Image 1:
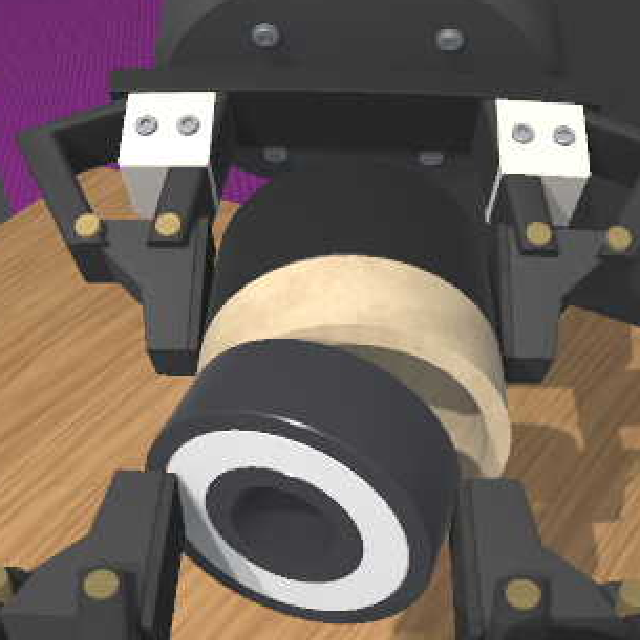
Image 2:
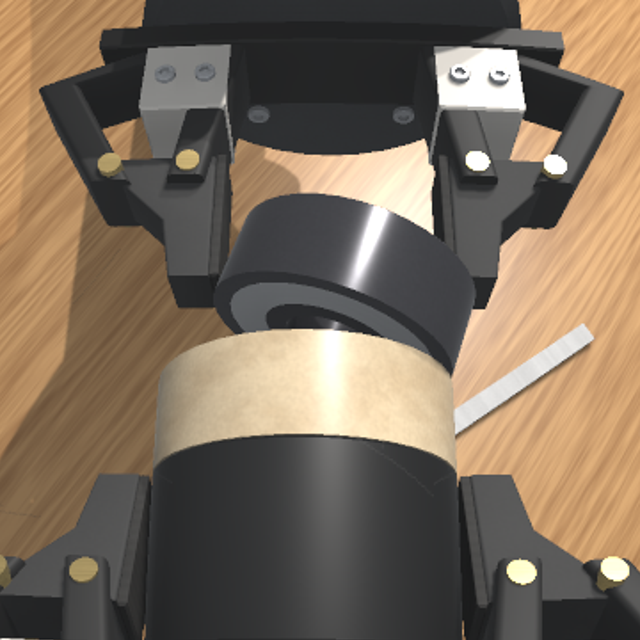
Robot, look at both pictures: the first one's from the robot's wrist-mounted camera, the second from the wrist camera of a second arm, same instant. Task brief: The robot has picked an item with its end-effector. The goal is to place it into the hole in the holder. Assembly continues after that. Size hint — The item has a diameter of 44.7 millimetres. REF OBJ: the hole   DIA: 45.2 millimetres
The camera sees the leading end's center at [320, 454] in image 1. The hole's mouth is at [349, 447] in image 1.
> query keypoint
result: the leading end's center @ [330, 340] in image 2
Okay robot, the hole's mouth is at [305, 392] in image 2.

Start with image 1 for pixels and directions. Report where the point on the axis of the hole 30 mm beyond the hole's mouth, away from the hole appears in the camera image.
[347, 600]
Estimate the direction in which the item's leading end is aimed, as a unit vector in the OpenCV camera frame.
[0.32, -0.66, 0.68]
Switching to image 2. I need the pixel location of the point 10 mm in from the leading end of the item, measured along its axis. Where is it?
[348, 292]
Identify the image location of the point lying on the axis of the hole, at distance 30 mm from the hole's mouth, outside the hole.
[307, 248]
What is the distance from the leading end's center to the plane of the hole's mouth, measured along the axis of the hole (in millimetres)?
7.4
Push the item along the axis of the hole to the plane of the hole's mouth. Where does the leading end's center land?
[330, 378]
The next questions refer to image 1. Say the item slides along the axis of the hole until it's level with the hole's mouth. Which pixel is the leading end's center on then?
[321, 419]
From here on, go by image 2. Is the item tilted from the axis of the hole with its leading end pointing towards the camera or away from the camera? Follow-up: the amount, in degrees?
1° away
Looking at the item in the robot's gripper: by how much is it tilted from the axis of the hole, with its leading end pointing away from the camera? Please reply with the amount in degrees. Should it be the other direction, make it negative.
1
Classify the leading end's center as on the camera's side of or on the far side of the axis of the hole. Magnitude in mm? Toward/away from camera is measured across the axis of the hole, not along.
6.4 mm to the camera's side
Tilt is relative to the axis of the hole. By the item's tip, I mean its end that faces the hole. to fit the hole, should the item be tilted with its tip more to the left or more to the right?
right
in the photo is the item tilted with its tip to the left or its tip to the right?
left
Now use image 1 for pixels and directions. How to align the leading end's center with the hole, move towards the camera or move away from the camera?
away
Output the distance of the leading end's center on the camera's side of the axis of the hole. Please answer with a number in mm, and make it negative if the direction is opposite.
6.4
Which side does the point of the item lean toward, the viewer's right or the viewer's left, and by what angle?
The viewer's right, 18°
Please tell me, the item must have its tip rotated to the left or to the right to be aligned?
To the left.
